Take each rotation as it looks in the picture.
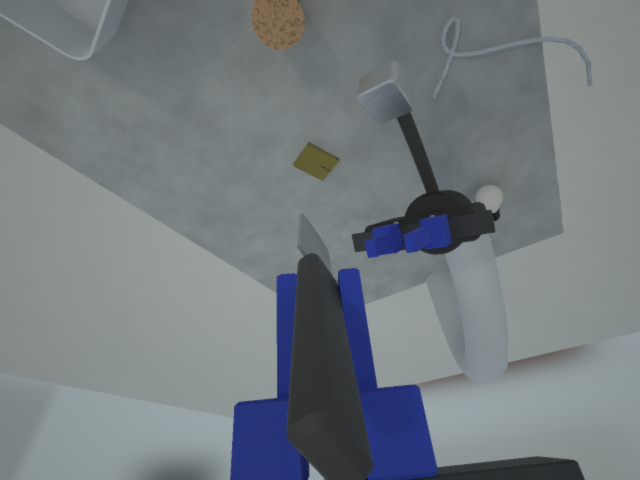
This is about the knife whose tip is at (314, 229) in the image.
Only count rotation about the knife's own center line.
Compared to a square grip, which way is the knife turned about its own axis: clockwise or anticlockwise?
anticlockwise
